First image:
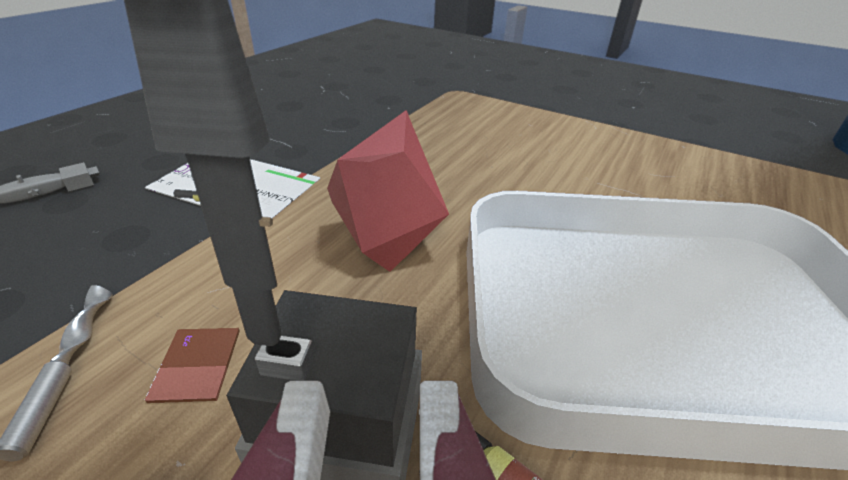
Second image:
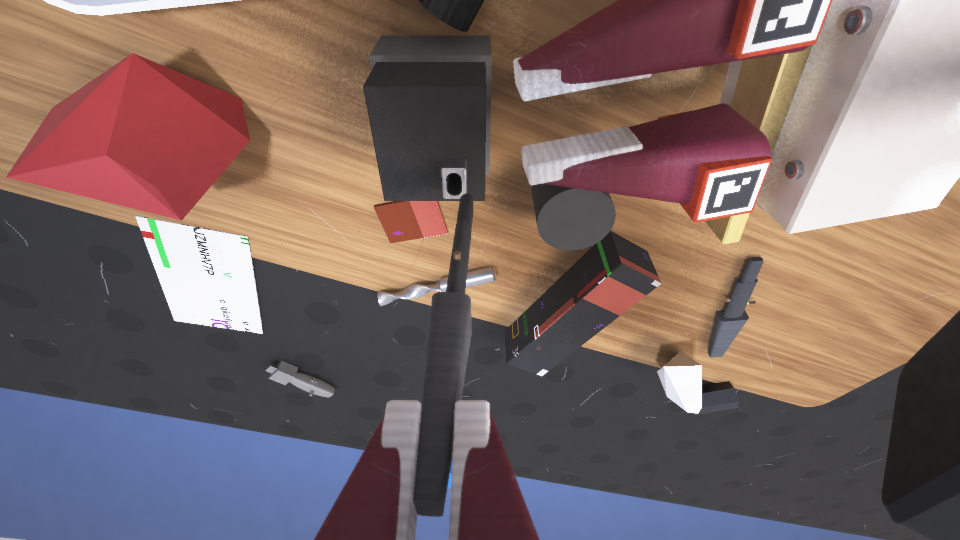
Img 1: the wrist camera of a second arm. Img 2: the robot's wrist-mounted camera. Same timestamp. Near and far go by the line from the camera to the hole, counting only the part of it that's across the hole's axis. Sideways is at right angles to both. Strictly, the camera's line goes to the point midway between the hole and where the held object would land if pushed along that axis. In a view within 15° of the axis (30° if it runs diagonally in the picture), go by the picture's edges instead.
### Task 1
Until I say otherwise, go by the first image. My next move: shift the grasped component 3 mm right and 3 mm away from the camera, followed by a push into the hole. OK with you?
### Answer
No. Swing the grasped component's rear end 3° toward the camera, pivoting on its leading end. Then make that move, and push it straight in.
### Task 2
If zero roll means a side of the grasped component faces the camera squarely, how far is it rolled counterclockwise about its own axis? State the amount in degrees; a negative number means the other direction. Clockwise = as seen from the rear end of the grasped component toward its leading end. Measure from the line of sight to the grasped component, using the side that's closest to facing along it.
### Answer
-34
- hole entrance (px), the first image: (283,348)
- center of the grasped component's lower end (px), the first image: (265,339)
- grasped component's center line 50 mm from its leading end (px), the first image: (210,128)
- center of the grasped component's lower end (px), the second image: (467,201)
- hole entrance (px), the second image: (454,184)
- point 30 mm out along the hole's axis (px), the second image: (449,241)
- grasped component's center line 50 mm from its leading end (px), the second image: (451,325)
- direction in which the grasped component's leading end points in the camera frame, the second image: [0.05, -0.70, 0.71]
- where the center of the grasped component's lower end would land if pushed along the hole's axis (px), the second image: (467,187)
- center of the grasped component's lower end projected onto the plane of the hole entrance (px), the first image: (271,362)
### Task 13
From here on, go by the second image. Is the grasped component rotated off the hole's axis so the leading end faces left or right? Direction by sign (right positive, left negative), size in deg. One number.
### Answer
3
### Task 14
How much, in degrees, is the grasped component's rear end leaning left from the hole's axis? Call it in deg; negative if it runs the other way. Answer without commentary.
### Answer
3
